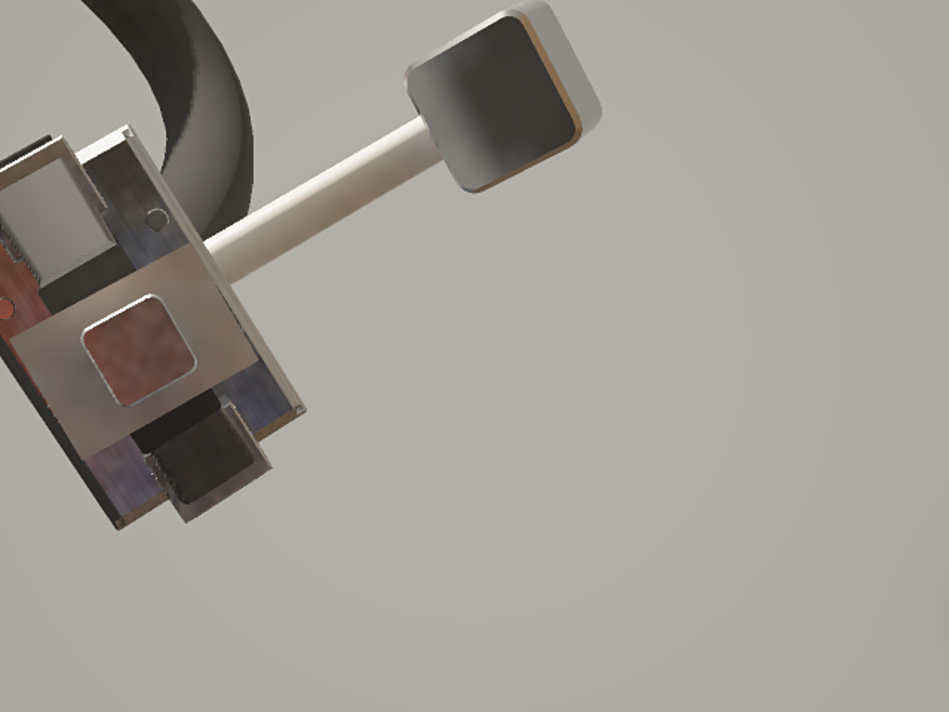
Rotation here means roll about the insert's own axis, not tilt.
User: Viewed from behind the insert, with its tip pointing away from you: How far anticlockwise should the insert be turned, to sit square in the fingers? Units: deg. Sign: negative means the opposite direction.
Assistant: -2

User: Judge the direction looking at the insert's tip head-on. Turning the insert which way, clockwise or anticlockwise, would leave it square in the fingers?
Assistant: Anticlockwise

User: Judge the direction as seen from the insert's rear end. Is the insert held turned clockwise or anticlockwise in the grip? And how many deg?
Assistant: 2° anticlockwise

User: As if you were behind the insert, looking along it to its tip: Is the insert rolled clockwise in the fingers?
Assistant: No
